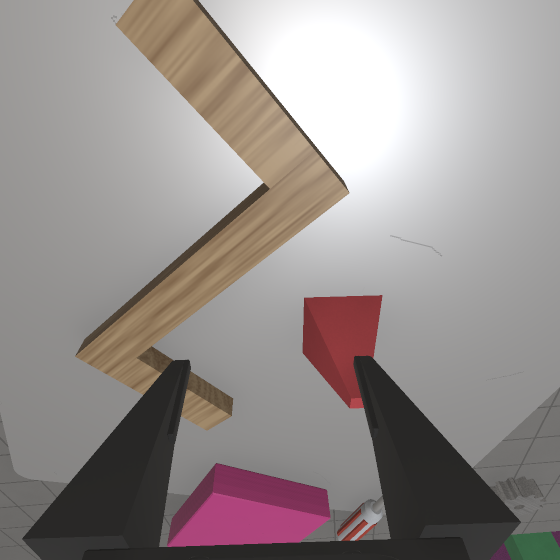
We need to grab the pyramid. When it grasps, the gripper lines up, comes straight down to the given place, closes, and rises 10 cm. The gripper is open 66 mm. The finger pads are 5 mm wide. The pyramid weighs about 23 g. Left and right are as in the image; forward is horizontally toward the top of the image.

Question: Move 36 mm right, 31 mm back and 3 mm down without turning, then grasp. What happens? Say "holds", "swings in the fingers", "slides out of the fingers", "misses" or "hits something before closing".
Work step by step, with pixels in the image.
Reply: Open fingertips: (279, 403) and (421, 399)
Their height above the table: 32 mm
Way in: clear.
Between the pads: nothing. They close 7 mm to the side of it.
Answer: misses

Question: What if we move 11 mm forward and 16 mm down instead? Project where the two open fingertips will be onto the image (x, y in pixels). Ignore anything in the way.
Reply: (193, 316) and (349, 313)

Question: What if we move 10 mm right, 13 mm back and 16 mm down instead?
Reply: (222, 356) and (365, 352)

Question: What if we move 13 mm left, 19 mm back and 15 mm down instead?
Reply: (172, 366) and (314, 363)

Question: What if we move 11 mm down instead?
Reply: (194, 343) and (348, 339)
